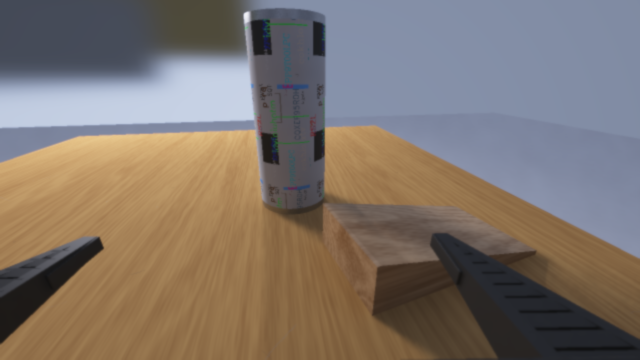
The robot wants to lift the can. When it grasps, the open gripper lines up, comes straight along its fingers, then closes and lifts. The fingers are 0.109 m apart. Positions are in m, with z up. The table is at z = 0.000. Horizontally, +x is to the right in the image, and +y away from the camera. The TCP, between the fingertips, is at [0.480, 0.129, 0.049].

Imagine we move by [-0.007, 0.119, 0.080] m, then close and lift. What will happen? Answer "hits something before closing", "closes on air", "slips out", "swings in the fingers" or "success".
success
